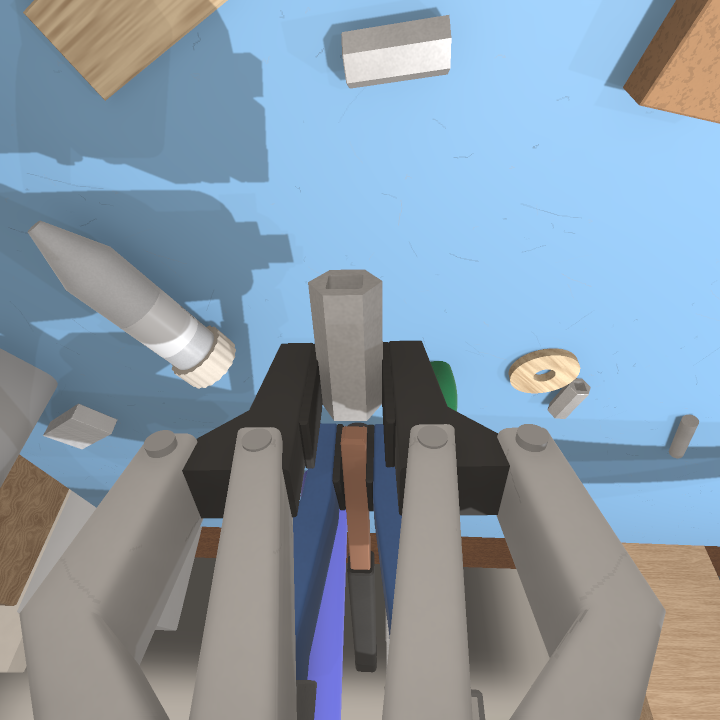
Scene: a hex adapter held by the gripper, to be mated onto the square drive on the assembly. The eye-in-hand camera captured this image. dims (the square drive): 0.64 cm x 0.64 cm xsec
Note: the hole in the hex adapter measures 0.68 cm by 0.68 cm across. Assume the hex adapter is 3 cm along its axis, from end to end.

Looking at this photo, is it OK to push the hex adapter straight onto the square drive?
No. Move the hex adapter 3.9 mm to the far side. Then slide it straight on.

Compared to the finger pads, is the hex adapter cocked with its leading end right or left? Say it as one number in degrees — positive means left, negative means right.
0
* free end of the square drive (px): (353, 432)
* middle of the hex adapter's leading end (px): (352, 404)
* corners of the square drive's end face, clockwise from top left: (344, 425), (364, 425), (363, 440), (342, 439)
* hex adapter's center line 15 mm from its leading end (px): (348, 347)
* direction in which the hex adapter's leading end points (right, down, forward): [0.03, 0.83, 0.55]

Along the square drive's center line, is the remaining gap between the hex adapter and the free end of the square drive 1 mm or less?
no
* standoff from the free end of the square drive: 12.7 mm
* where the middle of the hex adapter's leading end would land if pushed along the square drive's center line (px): (354, 444)
